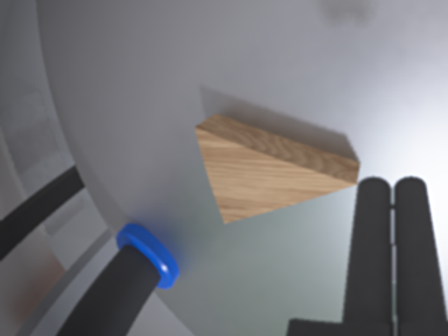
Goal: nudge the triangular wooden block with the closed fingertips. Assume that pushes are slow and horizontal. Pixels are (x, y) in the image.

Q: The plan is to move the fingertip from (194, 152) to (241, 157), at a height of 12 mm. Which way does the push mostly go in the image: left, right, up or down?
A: right

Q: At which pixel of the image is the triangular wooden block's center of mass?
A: (259, 171)

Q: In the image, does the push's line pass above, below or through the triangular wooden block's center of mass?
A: Above it

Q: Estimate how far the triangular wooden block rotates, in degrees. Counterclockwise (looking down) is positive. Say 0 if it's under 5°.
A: -10
